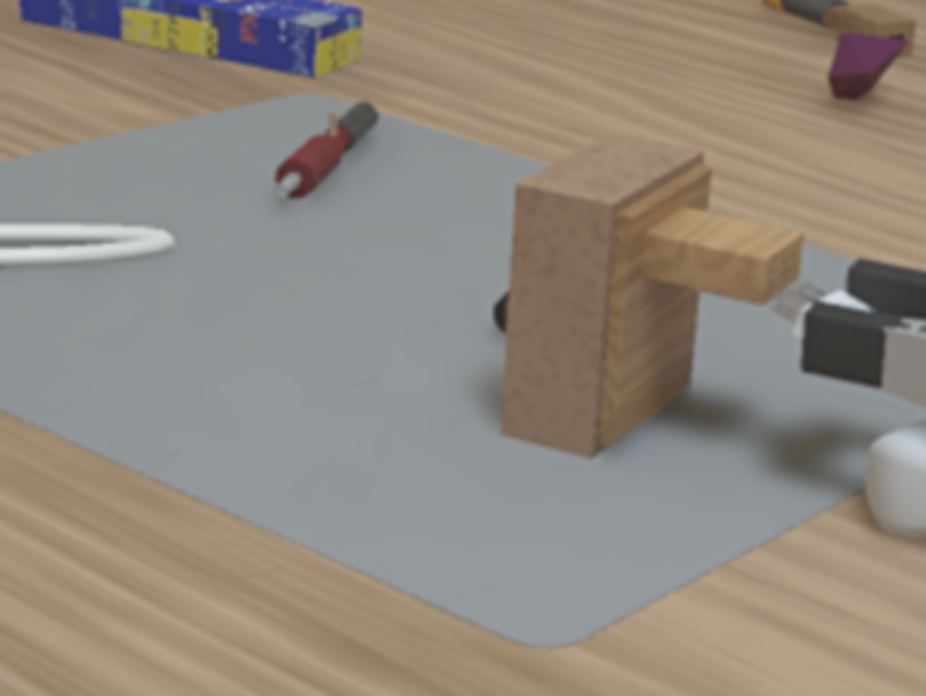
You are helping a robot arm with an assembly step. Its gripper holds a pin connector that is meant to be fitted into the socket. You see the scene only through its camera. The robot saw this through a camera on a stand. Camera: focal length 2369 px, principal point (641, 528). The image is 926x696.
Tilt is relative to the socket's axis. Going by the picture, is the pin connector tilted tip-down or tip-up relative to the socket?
tip-up
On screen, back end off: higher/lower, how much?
Lower, 18°
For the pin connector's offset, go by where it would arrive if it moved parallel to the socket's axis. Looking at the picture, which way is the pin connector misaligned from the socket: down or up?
Down
